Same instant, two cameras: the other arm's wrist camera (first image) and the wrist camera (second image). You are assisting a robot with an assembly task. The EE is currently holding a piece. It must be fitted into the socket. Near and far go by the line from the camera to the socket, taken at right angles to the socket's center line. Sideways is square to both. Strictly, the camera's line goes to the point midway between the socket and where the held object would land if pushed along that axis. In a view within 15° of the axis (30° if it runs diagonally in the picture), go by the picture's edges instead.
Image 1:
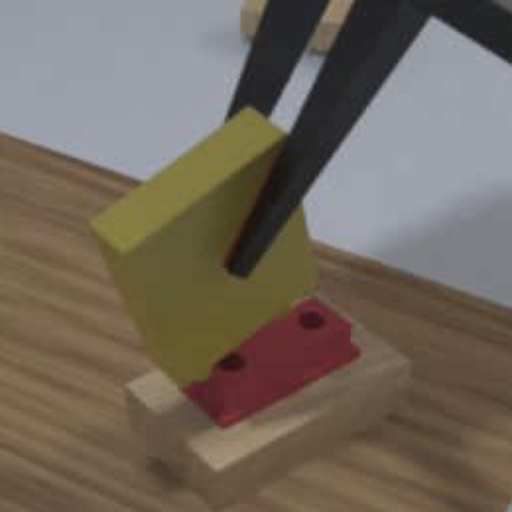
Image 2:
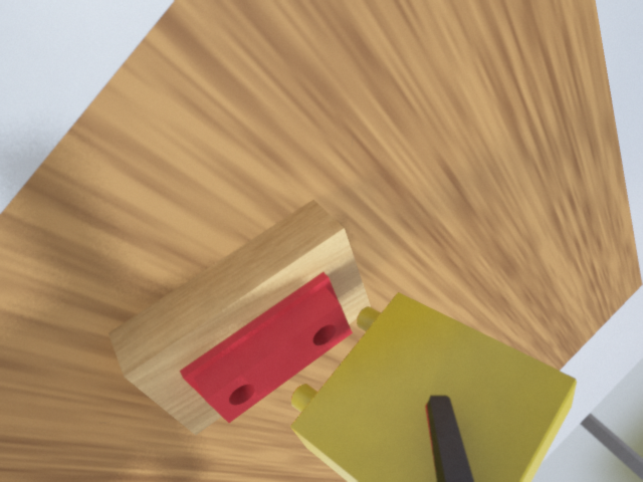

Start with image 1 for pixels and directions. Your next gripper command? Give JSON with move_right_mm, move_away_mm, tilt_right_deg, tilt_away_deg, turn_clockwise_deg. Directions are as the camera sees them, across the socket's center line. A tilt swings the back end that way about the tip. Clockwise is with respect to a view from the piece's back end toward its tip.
{"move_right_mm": 7.4, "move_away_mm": 8.5, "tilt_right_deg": 12, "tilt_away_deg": 12, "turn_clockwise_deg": -1}
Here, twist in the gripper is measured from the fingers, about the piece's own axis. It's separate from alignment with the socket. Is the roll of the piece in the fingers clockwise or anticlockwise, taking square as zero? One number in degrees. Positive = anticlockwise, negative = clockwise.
+12
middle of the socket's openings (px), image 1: (271, 340)
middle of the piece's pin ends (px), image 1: (240, 340)
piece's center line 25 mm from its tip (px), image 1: (216, 266)
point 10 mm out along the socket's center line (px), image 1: (273, 307)
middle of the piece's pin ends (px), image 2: (331, 353)
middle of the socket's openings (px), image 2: (284, 364)
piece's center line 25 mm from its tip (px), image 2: (416, 407)
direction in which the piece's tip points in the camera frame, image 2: [-0.73, -0.34, 0.59]
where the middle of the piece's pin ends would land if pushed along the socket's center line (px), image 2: (317, 335)
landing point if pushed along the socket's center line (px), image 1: (240, 362)
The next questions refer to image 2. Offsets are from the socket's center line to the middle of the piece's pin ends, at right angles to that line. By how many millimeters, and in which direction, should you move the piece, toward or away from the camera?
1 mm away from the camera
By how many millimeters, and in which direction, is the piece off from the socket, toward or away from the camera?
1 mm toward the camera
